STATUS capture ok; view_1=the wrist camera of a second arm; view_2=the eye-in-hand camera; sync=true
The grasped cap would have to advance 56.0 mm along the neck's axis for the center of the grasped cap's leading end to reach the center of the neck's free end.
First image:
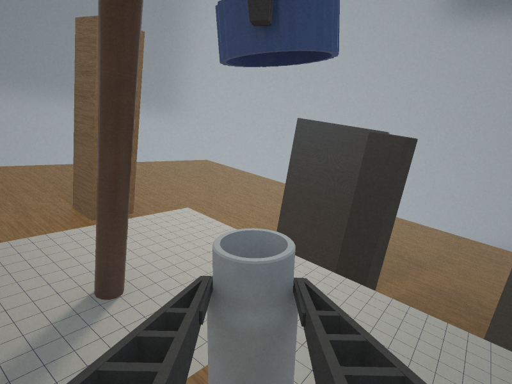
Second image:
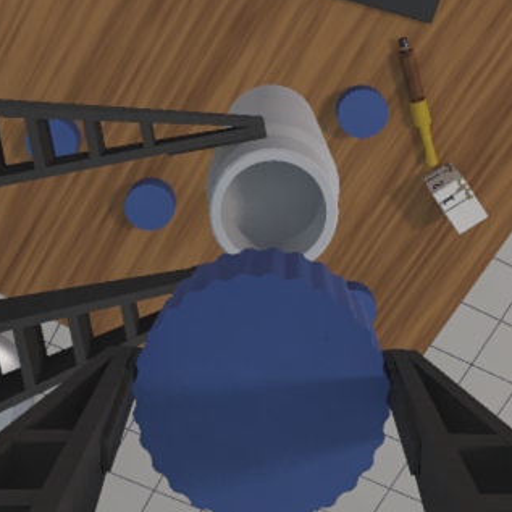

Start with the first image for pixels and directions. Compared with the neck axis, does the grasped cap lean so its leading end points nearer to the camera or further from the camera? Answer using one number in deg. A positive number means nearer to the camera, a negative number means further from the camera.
-1
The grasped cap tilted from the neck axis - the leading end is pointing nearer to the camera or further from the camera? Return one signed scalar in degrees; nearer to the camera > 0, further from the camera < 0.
-1
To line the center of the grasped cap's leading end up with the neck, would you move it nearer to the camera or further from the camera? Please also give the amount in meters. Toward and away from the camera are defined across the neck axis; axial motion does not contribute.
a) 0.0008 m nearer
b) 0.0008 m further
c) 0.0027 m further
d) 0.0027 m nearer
c
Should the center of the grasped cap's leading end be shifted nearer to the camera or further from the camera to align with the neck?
Further
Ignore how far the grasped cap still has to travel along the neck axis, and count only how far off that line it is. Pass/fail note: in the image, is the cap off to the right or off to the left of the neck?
Off to the right
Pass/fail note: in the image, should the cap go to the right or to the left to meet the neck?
To the left
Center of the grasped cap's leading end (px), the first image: (278, 59)
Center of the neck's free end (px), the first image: (253, 242)
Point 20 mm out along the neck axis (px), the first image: (255, 183)
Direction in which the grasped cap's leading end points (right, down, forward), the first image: [0.05, 0.96, 0.27]
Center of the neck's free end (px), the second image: (273, 212)
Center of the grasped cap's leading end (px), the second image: (264, 359)
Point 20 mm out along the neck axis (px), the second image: (274, 241)
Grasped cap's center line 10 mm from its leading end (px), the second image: (261, 389)
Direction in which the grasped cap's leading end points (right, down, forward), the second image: [0.03, -0.06, 1.00]
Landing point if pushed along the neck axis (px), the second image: (264, 240)
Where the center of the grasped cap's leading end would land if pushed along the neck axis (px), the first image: (271, 246)
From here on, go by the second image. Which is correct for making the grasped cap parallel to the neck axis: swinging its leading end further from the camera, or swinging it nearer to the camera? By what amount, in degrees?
Nearer, 4°
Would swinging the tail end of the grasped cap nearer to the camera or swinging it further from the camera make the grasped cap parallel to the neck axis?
Further
